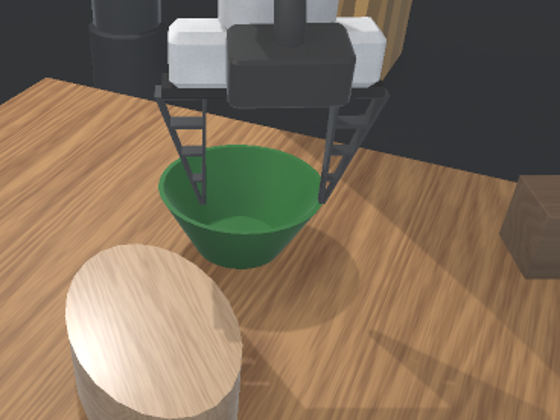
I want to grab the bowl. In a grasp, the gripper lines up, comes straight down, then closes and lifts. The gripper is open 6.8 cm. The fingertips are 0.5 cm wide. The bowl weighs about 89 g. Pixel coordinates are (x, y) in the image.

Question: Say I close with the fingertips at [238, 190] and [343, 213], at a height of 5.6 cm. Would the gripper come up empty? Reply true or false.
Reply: true
